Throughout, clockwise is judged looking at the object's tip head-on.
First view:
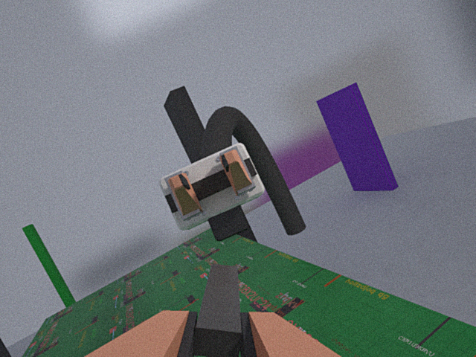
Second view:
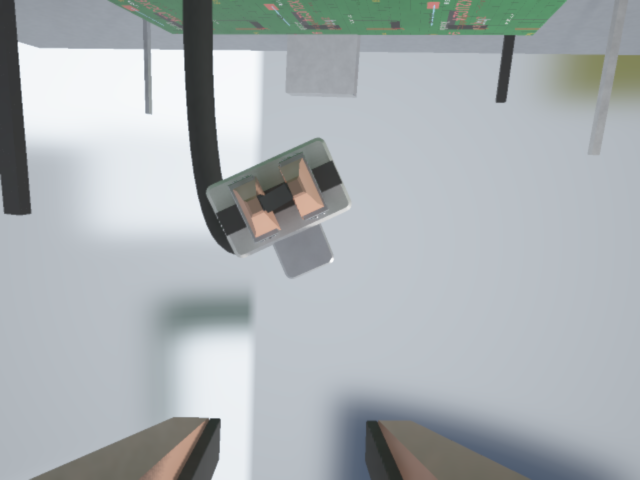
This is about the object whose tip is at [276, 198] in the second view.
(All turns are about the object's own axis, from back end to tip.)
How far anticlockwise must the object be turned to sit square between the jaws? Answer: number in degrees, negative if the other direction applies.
-6
